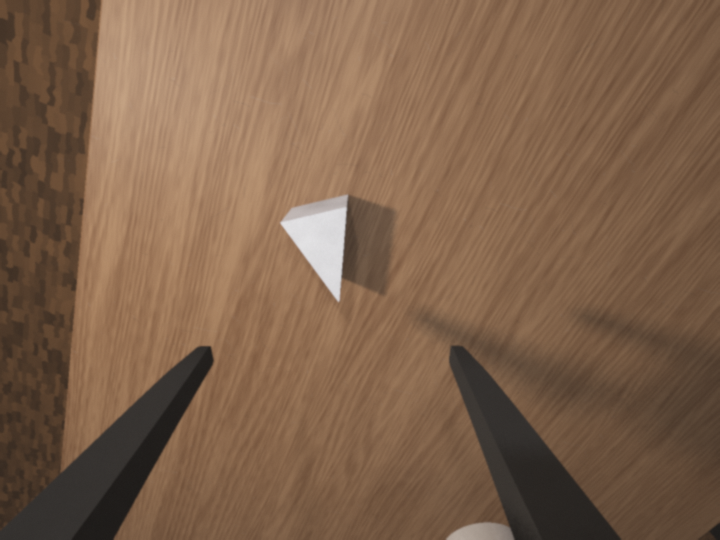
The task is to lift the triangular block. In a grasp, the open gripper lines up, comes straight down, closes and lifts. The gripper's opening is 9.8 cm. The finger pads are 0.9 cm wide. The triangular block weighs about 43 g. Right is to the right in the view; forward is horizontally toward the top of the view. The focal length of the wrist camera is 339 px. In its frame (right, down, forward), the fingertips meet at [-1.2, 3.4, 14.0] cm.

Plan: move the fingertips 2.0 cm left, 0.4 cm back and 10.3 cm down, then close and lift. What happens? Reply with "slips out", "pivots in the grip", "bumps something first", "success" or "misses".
success

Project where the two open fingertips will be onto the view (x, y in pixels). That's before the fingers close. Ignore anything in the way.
[241, 266] and [382, 266]

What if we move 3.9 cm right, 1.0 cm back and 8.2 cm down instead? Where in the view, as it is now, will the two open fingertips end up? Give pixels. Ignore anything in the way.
[324, 287] and [475, 287]

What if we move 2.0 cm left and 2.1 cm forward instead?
[151, 309] and [403, 309]
